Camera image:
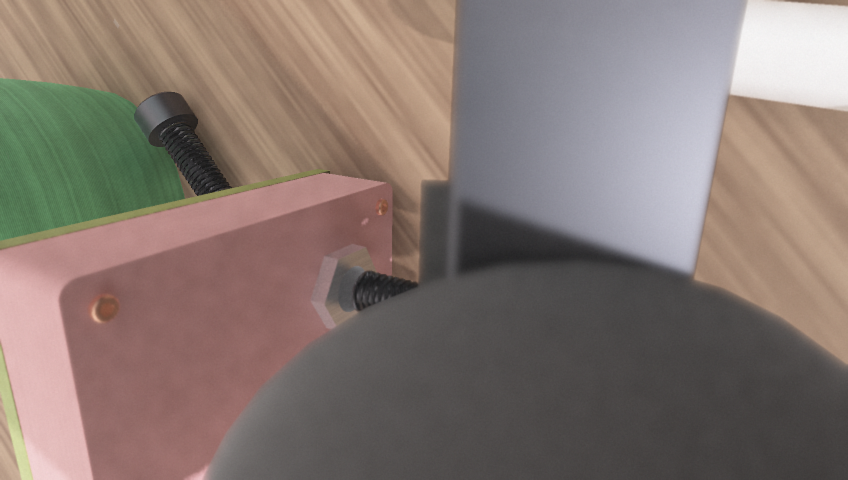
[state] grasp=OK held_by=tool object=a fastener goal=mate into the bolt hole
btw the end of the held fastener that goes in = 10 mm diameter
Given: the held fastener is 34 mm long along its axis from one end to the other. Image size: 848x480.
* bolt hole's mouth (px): (353, 289)
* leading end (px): (363, 291)
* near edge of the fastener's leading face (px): (352, 287)
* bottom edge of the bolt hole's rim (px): (346, 311)
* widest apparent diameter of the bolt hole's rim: 47 px
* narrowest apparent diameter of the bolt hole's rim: 26 px
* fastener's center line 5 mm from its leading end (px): (382, 296)
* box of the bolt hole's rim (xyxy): [338, 266, 366, 312]
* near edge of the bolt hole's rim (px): (339, 285)
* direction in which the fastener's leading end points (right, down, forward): [-0.86, -0.18, 0.48]
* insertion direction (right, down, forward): [-0.86, -0.18, 0.47]
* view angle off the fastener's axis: 57°
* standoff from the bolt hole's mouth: 3.1 mm
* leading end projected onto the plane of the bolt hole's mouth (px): (352, 288)
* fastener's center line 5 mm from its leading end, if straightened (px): (382, 296)
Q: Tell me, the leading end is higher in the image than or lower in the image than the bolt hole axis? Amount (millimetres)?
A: 0.2 mm higher
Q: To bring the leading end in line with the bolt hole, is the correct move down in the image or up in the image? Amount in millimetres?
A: 0.2 mm down
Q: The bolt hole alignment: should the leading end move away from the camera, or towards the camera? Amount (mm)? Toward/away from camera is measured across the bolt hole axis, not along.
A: 0.3 mm away
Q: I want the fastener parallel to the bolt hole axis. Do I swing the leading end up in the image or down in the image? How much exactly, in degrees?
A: 0°
